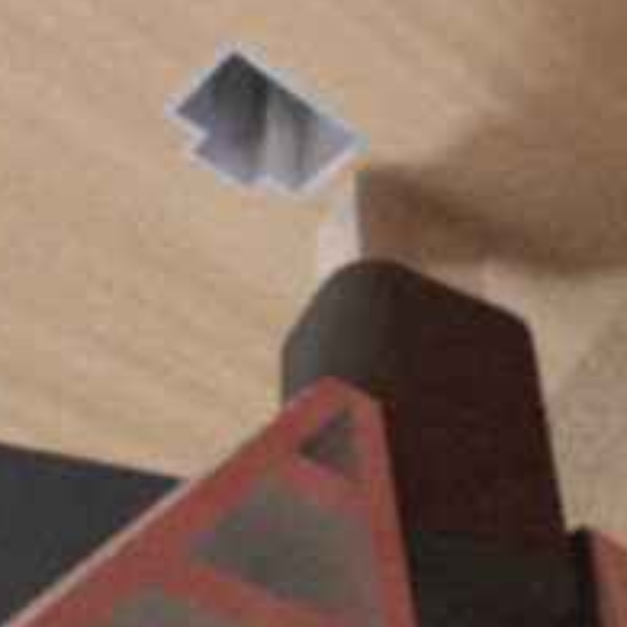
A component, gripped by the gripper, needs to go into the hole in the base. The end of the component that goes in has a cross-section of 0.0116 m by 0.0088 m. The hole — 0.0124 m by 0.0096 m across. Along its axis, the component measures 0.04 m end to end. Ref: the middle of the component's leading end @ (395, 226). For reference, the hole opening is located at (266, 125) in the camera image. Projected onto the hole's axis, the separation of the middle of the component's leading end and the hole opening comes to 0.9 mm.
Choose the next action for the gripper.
Tilt the component's rear end 7° further from the camera, pivoting on its tip. Turn it 14° clockwise, as seen from its rear end. Shift the component 10.4 mm to the left and 9.8 mm nearer to the camera. Then push it straight in.
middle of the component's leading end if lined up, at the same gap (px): (266, 132)
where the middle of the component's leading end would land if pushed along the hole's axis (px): (395, 219)
